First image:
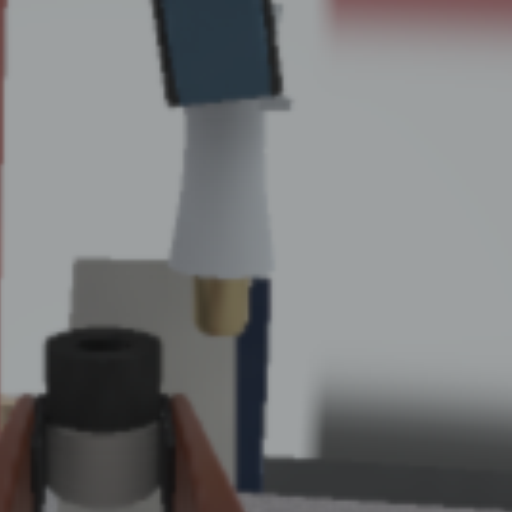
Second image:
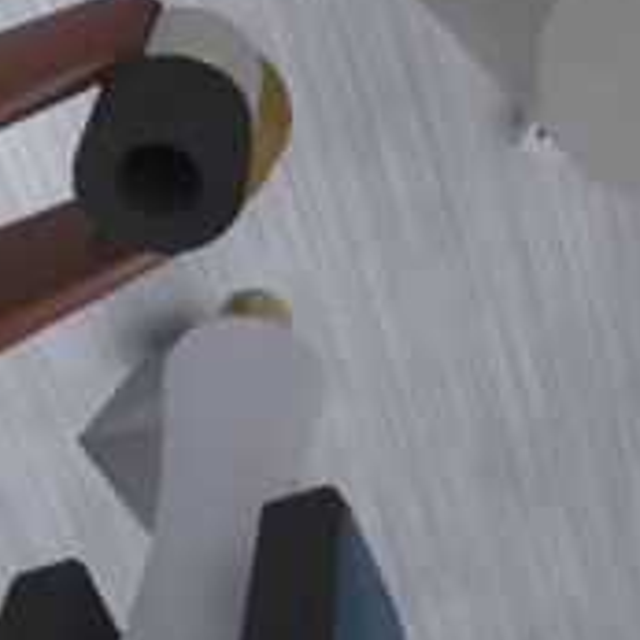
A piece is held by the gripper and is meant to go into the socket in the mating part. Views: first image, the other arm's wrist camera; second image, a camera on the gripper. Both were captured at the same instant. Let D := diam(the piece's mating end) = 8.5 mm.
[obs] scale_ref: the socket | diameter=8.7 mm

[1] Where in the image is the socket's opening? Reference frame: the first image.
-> (103, 342)

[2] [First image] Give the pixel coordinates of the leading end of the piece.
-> (219, 329)

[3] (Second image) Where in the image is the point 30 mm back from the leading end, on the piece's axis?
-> (220, 553)

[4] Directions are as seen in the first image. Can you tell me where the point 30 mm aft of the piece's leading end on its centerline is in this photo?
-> (224, 132)

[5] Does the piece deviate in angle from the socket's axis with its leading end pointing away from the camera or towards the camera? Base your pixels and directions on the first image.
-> Away

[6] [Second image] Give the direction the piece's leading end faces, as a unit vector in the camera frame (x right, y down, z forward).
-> [0.07, -0.42, 0.91]

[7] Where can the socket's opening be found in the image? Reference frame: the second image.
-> (158, 182)

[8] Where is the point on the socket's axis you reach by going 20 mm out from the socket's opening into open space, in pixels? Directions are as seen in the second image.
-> (126, 310)

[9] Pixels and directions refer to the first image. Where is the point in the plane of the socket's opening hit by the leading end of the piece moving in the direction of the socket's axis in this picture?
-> (219, 340)

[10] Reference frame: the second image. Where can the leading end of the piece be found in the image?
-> (255, 314)

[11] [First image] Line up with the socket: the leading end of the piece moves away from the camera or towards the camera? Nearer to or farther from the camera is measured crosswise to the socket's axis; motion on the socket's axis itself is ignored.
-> Towards

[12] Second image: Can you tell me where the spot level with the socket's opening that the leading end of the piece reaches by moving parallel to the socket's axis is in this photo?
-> (256, 303)

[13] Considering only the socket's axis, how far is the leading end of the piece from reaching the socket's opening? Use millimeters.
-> 1.7 mm

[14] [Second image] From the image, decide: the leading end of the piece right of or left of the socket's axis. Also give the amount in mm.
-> Right, 12.1 mm

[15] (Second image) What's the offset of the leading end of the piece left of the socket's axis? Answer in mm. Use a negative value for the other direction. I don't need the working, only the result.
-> -12.1
